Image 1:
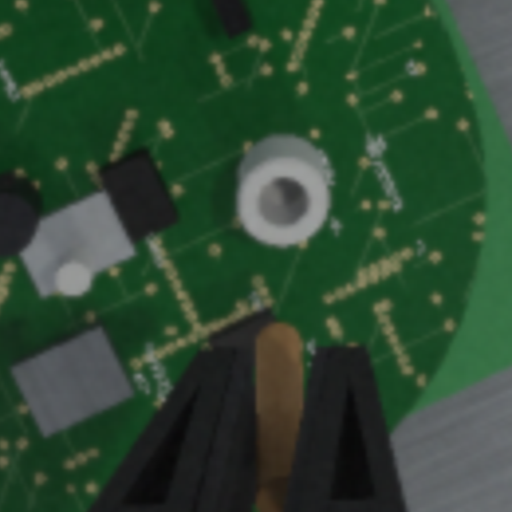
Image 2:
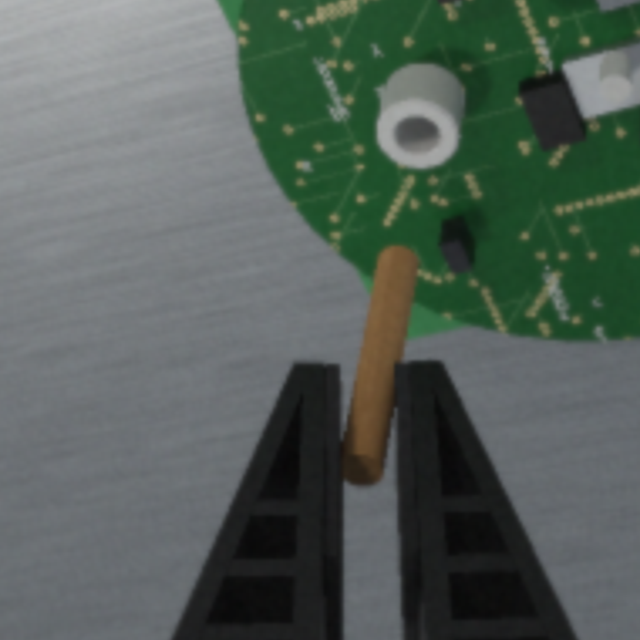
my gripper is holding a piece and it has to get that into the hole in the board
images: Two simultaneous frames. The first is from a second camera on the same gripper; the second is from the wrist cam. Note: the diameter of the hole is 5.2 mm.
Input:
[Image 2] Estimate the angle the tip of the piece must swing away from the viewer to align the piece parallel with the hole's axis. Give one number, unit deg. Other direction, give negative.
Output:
0
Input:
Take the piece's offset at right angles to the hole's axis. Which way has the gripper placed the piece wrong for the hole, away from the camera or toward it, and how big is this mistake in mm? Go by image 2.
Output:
Toward the camera, 3.7 mm.
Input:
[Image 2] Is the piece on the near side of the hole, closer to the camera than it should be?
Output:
Yes
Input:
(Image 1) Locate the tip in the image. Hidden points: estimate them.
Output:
(278, 344)
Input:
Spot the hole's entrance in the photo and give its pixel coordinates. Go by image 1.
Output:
(283, 202)
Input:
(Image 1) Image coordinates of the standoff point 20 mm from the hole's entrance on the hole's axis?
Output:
(286, 276)
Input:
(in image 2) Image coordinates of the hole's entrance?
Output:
(417, 136)
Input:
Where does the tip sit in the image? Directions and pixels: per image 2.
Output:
(398, 261)
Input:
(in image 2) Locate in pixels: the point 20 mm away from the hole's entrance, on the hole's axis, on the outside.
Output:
(396, 246)
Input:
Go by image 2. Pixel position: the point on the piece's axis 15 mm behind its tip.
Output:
(380, 363)
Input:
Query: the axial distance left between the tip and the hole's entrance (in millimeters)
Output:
26.8
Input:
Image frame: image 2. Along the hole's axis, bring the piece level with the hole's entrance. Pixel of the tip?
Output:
(426, 110)
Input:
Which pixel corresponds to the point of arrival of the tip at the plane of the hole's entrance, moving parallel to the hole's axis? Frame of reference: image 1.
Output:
(274, 237)
